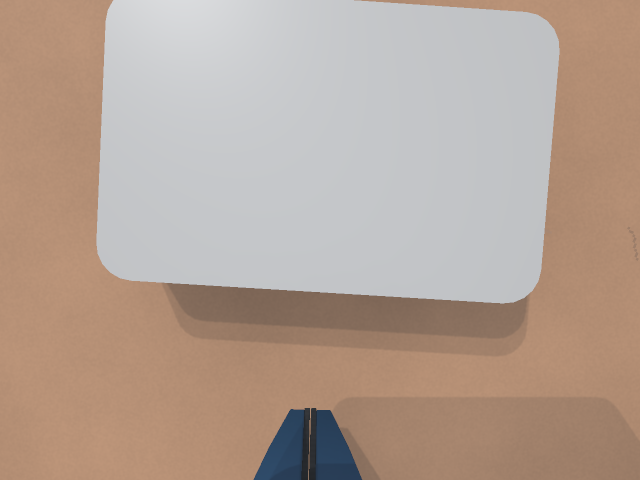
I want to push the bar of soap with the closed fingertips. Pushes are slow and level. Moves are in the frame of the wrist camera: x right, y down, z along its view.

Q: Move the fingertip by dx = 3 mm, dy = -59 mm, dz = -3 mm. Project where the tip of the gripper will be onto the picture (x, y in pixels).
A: [326, 152]

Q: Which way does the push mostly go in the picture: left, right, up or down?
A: up

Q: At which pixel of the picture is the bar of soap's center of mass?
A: [325, 156]

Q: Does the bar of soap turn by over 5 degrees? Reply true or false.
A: false

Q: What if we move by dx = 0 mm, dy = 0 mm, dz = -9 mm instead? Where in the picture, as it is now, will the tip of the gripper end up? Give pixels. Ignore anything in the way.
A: [308, 446]

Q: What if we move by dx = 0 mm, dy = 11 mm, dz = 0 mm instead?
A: [309, 477]

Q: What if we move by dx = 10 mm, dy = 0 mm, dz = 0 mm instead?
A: [358, 427]

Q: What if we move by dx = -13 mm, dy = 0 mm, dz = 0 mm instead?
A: [248, 427]
